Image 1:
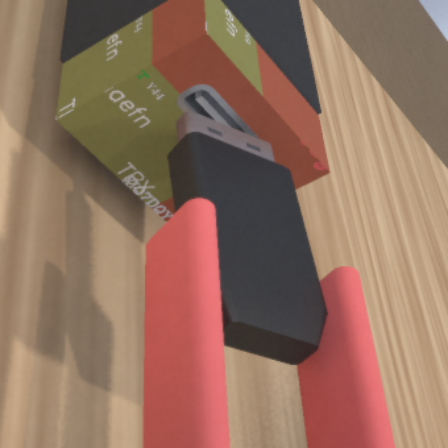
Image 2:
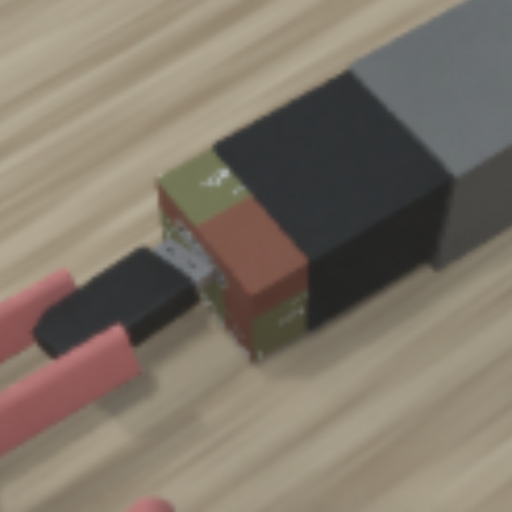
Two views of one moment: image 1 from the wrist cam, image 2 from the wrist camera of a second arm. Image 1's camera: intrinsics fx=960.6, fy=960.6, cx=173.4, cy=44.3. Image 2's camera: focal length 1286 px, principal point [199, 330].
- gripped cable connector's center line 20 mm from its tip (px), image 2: [126, 303]

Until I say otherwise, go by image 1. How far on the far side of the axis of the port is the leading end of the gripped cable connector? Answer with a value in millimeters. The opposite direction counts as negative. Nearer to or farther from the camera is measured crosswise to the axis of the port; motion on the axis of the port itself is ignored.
-0.1
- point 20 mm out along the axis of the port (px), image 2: [129, 295]

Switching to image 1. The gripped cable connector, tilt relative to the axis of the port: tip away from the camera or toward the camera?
toward

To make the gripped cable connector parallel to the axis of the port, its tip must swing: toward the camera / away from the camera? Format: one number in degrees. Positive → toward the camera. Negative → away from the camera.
-3.9
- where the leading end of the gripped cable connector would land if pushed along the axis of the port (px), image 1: [223, 126]
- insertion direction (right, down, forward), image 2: [0.83, -0.50, 0.25]
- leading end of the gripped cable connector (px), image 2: [193, 258]

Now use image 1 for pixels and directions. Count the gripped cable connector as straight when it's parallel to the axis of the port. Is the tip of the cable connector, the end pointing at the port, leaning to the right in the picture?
No

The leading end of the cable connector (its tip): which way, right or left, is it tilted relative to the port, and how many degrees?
Left, 5.1°

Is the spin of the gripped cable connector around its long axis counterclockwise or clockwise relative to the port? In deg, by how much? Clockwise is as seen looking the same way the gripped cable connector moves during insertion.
counterclockwise, 20.3°

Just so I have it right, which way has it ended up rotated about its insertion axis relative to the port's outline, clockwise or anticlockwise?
Anticlockwise
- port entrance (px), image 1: [223, 126]
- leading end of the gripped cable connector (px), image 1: [224, 134]
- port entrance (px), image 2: [201, 254]
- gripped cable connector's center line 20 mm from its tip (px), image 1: [242, 225]
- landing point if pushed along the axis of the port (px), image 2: [201, 253]

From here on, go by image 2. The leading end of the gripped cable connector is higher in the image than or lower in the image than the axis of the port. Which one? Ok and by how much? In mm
higher, 0.1 mm

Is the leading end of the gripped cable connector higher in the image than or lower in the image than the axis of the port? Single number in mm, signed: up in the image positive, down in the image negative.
0.1
